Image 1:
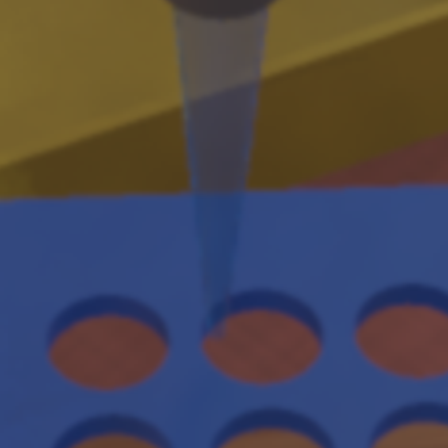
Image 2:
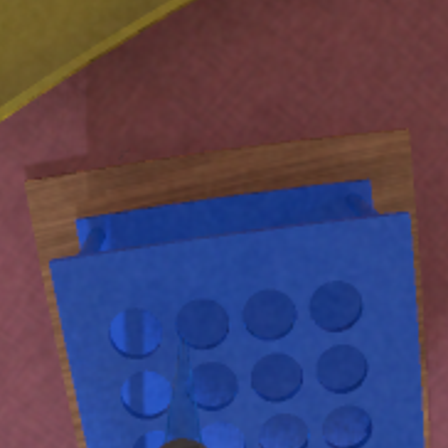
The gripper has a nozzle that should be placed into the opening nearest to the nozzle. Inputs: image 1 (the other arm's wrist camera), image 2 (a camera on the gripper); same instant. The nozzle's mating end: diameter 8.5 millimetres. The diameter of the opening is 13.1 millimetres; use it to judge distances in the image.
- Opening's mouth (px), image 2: x=202, y=324
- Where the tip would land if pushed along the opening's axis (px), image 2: x=183, y=336
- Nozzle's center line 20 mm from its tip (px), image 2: x=183, y=380
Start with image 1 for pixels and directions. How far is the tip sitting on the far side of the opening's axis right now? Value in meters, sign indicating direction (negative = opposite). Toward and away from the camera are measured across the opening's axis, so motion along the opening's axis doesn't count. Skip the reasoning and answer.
-0.0027
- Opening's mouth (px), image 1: x=261, y=336
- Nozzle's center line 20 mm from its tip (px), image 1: x=217, y=215
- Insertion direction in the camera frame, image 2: [-0.03, -0.43, 0.90]
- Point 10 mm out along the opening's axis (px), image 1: x=264, y=270
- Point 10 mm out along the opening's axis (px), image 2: x=202, y=337
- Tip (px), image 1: x=216, y=332
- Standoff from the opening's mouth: 0.0035 m
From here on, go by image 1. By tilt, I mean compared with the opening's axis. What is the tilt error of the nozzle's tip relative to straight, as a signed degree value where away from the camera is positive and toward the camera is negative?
+8°
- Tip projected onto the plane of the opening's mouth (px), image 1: x=216, y=354
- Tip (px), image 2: x=183, y=340
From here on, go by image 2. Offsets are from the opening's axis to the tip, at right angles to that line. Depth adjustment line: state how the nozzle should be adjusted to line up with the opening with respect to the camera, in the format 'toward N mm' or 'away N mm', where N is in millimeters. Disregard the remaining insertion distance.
toward 3.0 mm
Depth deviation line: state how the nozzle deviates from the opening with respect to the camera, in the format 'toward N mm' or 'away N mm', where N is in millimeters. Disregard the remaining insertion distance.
away 3.0 mm
